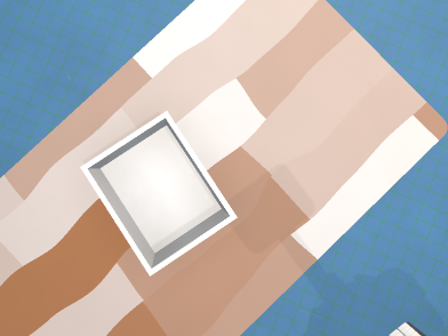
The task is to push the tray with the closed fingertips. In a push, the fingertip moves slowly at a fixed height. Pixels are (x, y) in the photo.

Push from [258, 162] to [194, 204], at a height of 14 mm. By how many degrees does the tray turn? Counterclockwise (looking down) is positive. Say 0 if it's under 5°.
-29
